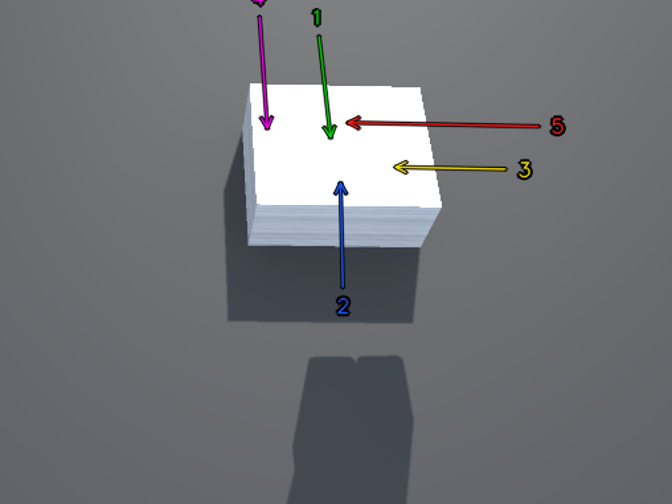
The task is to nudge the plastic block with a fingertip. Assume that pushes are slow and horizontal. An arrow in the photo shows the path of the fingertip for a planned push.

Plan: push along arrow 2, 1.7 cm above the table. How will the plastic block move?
It slides along with almost no turn.
